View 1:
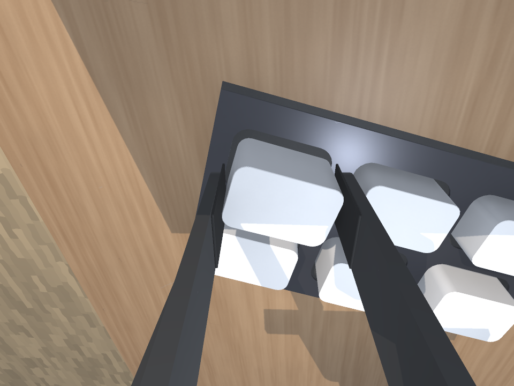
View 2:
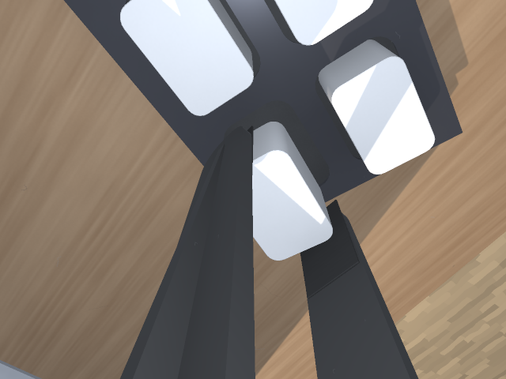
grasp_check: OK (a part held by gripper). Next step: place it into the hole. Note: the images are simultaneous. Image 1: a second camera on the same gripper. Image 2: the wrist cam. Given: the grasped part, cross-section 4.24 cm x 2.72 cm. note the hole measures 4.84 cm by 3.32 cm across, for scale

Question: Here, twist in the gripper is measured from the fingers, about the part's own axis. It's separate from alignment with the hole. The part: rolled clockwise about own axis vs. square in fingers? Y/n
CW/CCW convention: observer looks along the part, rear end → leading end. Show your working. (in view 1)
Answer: Across its leading end, its midline runs from (232,163) to (322,187)
Square in the fingers, that would run from (231,175) to (325,175)
So it's rolled about 16° clockwise
So: yes

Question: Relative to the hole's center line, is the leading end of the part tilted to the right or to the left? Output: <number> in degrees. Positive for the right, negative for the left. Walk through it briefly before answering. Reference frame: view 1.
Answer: Leading end at (278,175)
20 mm back along its center line: (280,198)
If it were straight, that would be at (277,197)
The difference has a component of 3.2 px to the right
At about 2.52 px/mm, that's 3.2 / 2.52 = 1.3 mm
Its rear end leans asin(1.3 / 20) = 4° that way, so its leading end points to the left
So: -4

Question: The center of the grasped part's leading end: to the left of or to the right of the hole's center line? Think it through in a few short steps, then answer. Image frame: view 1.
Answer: Leading end at (278,175), hole at (276,170)
Gap along the axis ≈ 11.8 mm
Pushed straight in, it lands at (278,164)
Its miss has a component of 1.6 px to the right
Scale that way ≈ 2.08 px/mm
Offset = 1.6 / 2.08 = 0.8 mm
So: right

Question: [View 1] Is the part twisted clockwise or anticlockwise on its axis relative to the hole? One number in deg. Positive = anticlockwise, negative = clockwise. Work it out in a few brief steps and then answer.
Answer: Across its leading end, its midline runs from (232,163) to (322,187)
Matched to the hole, that would run from (232,164) to (323,186)
So it's rolled about 2° clockwise
So: -2

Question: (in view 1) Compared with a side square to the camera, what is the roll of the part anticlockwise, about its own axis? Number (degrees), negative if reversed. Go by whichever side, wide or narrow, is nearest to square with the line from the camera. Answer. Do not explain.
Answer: -23

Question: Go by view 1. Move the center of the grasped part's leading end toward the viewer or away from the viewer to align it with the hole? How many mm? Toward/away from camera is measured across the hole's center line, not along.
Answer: away, 3.0 mm

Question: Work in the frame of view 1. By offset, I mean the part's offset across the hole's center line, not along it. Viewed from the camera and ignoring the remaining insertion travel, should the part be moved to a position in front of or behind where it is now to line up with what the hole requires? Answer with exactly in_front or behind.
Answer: behind

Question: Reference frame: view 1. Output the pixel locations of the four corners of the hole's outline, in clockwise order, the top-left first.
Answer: (235,125), (337,152), (313,211), (221,187)

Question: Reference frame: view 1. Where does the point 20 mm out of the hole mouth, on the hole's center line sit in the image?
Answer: (276,190)

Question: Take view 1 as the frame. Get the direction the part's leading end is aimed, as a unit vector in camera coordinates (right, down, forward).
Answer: [0.01, -0.50, 0.87]

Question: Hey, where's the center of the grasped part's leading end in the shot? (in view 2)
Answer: (274,174)

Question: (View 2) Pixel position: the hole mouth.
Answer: (278,157)

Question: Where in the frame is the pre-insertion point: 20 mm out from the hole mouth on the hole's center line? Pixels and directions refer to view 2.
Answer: (282,181)

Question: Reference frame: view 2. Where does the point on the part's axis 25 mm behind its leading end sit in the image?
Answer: (277,206)

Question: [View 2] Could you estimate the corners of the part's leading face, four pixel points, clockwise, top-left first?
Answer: (219,149), (278,116), (325,197), (271,223)

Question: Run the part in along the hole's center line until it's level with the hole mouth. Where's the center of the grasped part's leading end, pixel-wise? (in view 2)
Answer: (272,160)

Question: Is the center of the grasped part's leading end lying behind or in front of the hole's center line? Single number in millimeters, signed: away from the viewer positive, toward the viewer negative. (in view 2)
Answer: 1.2

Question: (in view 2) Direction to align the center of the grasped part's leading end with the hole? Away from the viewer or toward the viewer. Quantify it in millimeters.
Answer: toward, 1.2 mm
